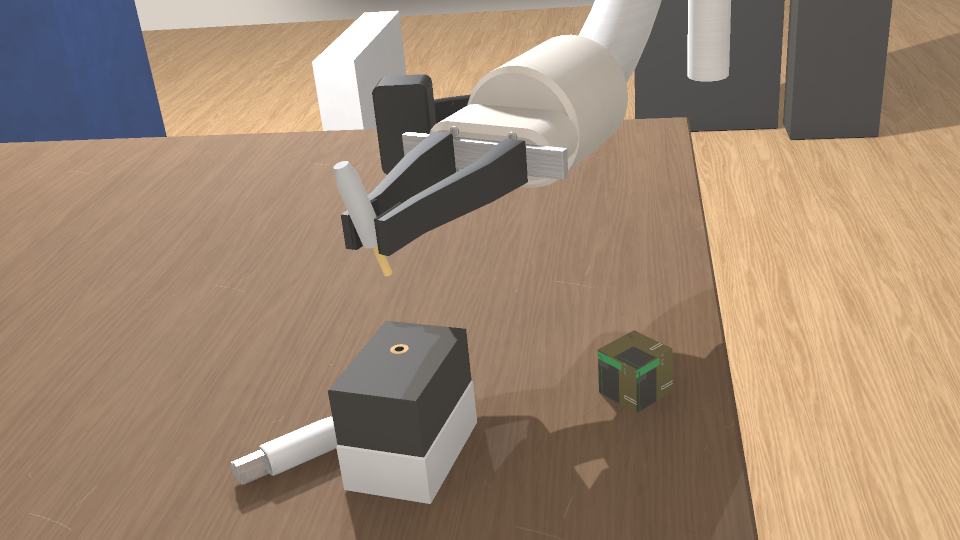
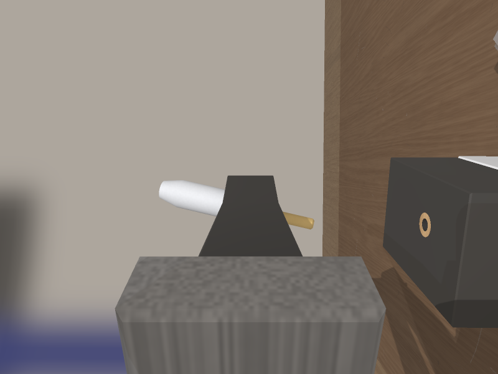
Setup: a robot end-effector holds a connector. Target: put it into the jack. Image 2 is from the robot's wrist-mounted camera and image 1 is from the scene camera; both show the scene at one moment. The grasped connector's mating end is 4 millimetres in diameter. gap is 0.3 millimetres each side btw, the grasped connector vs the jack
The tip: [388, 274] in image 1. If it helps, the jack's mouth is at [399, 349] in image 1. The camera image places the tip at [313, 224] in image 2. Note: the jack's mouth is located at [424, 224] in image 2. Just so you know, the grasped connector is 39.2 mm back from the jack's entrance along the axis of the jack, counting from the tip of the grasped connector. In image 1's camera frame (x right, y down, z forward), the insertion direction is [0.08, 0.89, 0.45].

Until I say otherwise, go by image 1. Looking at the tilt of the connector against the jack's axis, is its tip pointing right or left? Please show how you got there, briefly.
Tip at [388, 274]
50 mm back along its center line: [347, 179]
If it were straight, that would be at [374, 170]
The difference has a component of 27.8 px left
At about 2.38 px/mm, that's 27.8 / 2.38 = 11.7 mm
Its back end leans asin(11.7 / 50) = 14° that way, so its tip points right
So: right
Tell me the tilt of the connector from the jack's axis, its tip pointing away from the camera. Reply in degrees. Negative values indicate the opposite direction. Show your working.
If it were straight, the connector would be seen about 64° from end-on
It's seen about 61° from end-on
Its back end leans 64 - 61 = 3° towards the camera, so its tip points away from the camera
So: 3
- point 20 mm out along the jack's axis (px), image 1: [394, 311]
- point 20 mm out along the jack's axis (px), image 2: [368, 224]
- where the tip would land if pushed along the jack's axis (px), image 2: [424, 224]
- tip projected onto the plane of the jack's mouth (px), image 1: [399, 349]
